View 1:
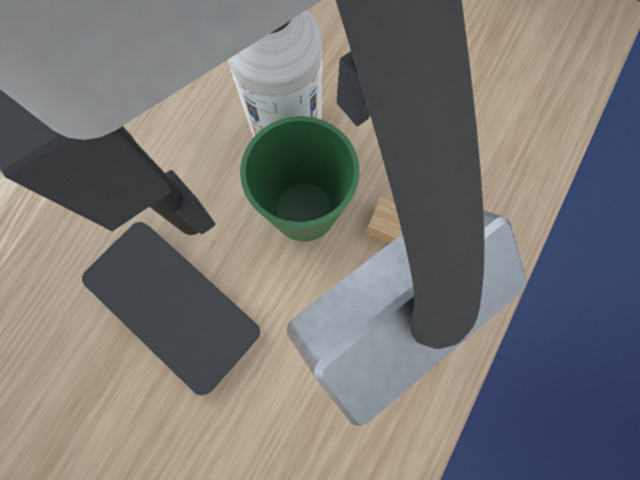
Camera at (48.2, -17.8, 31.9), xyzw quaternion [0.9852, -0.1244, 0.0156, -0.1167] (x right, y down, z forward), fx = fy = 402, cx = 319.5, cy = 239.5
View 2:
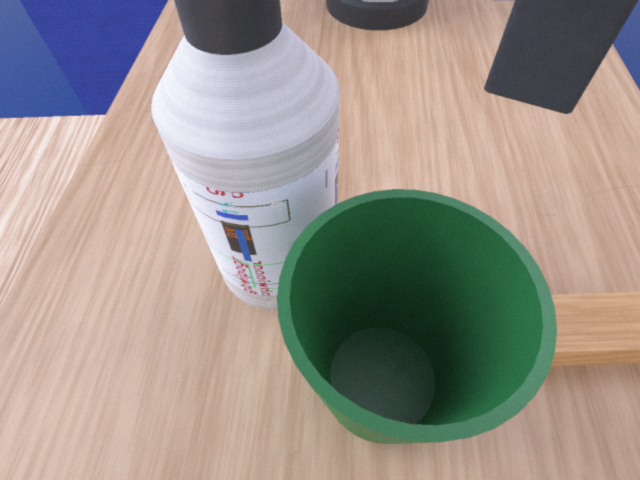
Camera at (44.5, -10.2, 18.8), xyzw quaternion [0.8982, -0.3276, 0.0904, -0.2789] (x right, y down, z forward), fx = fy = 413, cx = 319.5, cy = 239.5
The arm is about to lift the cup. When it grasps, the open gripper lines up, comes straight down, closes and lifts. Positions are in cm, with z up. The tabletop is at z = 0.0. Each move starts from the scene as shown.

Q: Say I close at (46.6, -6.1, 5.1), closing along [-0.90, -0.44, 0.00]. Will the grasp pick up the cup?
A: No.

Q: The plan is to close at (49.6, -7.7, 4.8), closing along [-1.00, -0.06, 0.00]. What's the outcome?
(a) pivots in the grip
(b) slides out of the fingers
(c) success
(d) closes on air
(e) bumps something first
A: c

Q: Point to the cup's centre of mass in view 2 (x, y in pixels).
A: (392, 348)
